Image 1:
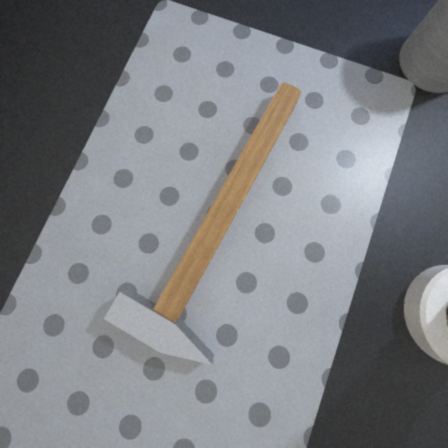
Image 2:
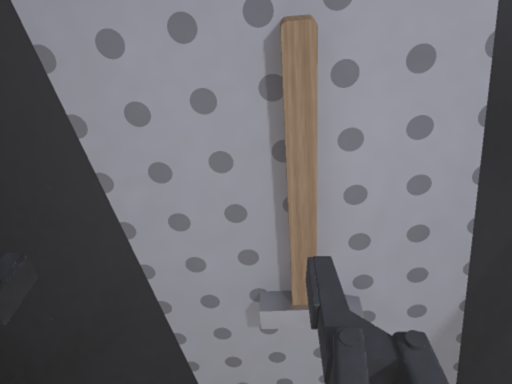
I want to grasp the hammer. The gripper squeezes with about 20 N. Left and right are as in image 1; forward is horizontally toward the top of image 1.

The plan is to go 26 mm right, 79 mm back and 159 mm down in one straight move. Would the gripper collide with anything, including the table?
No
